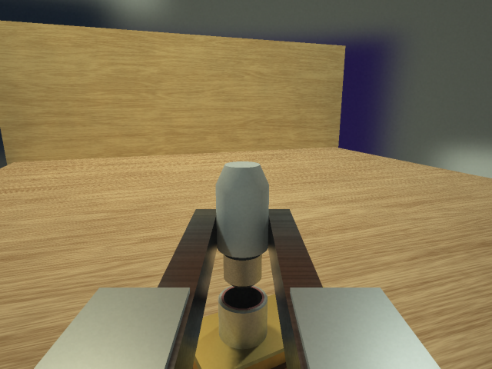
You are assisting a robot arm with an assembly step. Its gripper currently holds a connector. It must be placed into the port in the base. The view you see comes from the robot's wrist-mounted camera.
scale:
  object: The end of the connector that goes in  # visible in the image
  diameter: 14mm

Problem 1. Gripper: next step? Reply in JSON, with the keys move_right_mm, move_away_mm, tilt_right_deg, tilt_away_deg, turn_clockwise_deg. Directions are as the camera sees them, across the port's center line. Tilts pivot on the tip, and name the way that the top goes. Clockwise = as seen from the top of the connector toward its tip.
{"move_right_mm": 0.1, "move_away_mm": 0.0, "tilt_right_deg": 0, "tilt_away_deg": 0, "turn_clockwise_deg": 0}
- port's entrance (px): (242, 296)
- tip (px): (242, 281)
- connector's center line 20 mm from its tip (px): (242, 230)
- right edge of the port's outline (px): (262, 296)
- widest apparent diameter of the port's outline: 38 px
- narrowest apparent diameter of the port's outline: 22 px
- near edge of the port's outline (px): (242, 308)
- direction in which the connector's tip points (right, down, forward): [0.00, 0.97, 0.24]
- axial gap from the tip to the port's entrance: 6.6 mm
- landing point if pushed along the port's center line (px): (242, 296)
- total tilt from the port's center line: 0 degrees
